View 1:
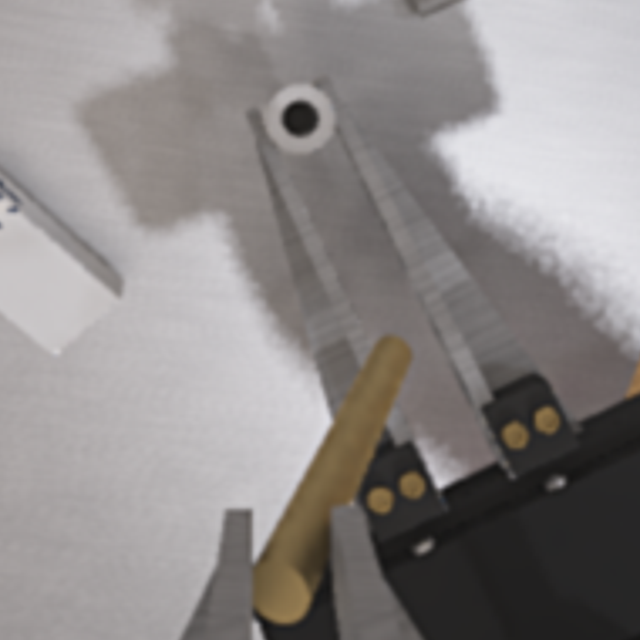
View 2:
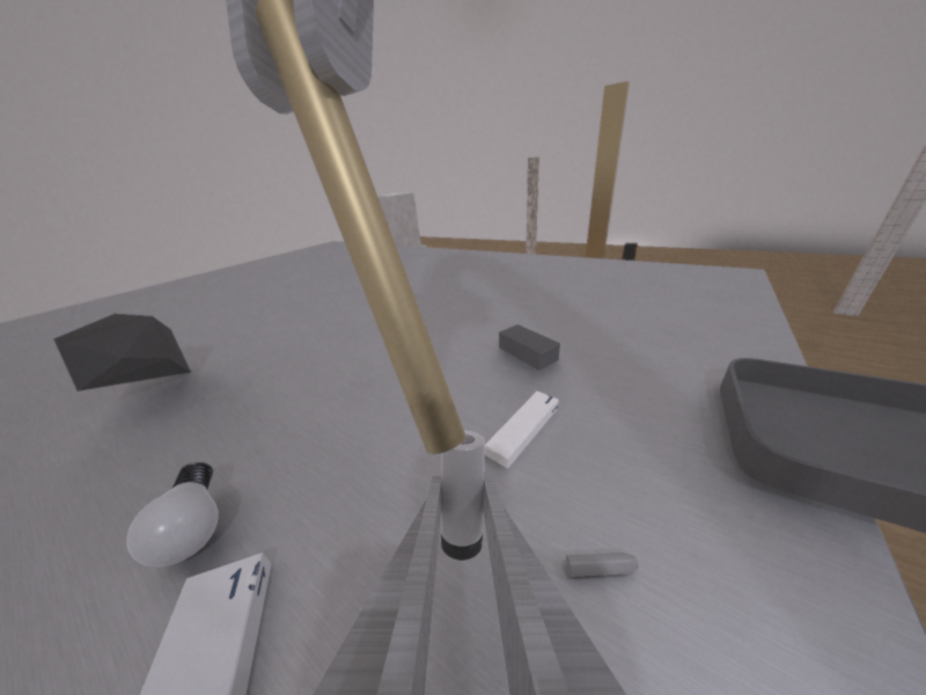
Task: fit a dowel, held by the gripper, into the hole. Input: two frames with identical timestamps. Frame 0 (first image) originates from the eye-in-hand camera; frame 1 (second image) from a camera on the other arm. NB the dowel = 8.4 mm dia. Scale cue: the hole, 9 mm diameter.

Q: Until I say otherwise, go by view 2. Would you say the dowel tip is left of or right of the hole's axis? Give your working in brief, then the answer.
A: Leading end at (445, 442), hole at (463, 439)
Gap along the axis ≈ 23.9 mm
Pushed straight in, it lands at (445, 549)
Its miss has a component of 15.1 px left
Scale that way ≈ 3.4 px/mm
Offset = 15.1 / 3.4 = 4.4 mm
Answer: Left

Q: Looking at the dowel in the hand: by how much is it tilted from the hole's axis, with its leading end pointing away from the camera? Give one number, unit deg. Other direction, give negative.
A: -1

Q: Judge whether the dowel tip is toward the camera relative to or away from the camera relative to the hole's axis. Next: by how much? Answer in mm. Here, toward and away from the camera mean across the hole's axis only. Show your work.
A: Leading end at (445, 442), hole at (463, 439)
Gap along the axis ≈ 23.9 mm
Pushed straight in, it lands at (445, 549)
Its miss has a component of 101.3 px toward the camera
Scale that way ≈ 1.93 px/mm
Offset = 101.3 / 1.93 = 52.5 mm
Answer: 52.5 mm toward

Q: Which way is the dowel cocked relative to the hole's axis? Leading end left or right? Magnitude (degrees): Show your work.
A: Leading end at (445, 442)
50 mm back along its center line: (350, 190)
If it were straight, that would be at (447, 172)
The difference has a component of 97.8 px left
At about 5.69 px/mm, that's 97.8 / 5.69 = 17.2 mm
Its back end leans asin(17.2 / 50) = 20° that way, so its leading end points right
Answer: 20° right
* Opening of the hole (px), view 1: (300, 118)
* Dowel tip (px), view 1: (392, 354)
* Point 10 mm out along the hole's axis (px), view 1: (302, 118)
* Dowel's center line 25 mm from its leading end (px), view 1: (366, 406)
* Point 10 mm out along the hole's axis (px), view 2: (463, 413)
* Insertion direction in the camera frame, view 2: [-0.01, 0.99, 0.15]
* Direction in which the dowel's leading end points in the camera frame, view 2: [0.33, 0.93, 0.13]
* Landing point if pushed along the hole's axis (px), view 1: (378, 327)

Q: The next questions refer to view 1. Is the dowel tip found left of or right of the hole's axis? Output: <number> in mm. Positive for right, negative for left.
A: 18.3

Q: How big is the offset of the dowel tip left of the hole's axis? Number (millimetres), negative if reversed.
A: -18.3
